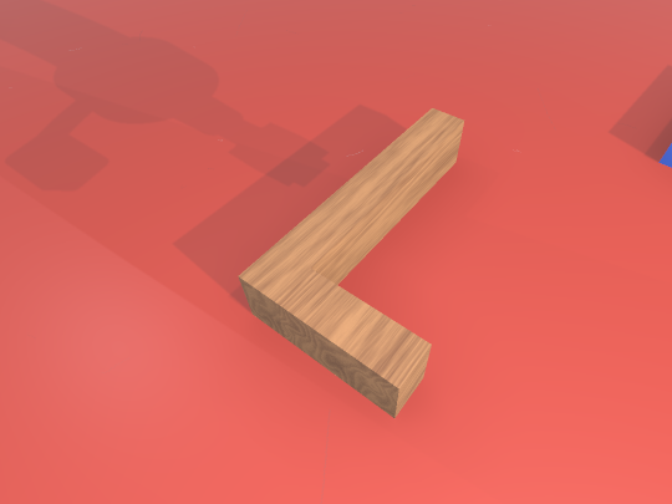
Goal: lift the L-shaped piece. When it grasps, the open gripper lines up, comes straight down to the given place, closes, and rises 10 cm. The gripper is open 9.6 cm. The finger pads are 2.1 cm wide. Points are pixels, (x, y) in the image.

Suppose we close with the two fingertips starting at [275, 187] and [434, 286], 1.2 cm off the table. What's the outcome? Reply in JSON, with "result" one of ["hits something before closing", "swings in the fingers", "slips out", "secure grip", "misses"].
{"result": "secure grip"}
